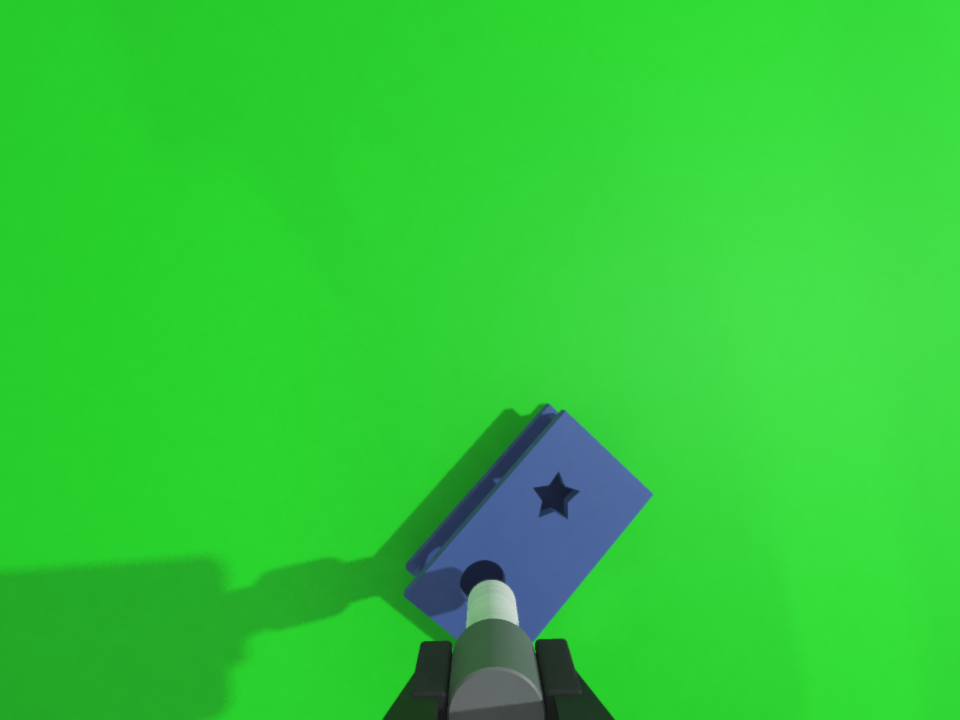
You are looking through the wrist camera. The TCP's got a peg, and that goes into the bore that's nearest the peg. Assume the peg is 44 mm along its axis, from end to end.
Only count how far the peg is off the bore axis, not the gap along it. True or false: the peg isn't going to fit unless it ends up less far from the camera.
False
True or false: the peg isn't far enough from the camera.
True
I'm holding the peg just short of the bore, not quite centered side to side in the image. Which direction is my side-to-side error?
Rightward.
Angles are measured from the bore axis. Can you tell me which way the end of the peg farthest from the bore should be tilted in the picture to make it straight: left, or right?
Right
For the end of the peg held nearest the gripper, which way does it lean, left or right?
left
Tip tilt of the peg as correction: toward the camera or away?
As correction, the tip should be tilted 3° toward the camera.
